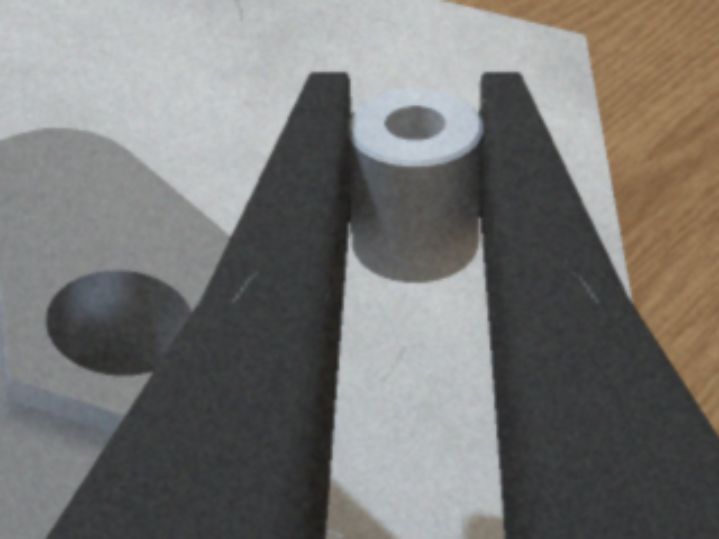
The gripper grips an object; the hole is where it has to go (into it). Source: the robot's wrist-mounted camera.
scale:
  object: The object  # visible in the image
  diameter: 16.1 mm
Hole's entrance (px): (121, 320)
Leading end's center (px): (415, 239)
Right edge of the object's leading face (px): (479, 242)
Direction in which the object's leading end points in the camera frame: [0.00, 0.86, 0.51]
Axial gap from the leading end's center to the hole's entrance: 5.6 mm
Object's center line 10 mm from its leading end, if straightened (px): (435, 177)
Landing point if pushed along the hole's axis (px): (404, 273)
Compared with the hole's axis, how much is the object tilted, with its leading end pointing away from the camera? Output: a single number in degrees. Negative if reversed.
1.1
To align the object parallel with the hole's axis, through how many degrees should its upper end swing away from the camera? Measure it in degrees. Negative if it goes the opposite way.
1.1
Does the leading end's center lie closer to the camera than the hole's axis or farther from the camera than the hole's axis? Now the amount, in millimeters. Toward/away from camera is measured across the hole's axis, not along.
19.4 mm farther
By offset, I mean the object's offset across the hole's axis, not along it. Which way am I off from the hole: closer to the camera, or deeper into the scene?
Deeper into the scene.
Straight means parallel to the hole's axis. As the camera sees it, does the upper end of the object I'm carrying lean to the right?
No
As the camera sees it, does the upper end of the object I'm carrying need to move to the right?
Yes
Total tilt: 14.2°
